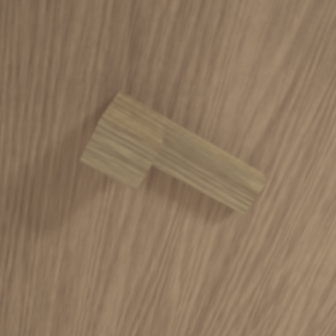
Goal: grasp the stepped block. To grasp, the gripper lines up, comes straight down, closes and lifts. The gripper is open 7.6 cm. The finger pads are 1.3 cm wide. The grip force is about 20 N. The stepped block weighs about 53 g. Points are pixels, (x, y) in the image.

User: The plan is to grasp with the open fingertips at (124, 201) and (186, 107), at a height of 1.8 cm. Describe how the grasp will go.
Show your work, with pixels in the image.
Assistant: Way in: clear.
The fingers overlap it by 4.2 cm from their tips.
Width at the pads: 2.8 cm
Once gripped, the pads press on it head-on.
Weight: about 53 g
Center of mass: (157, 148), 0.2 cm horizontally from the middle of where it's gripped
The pads can hold that.
Answer: It's held firmly, and lifts cleanly.
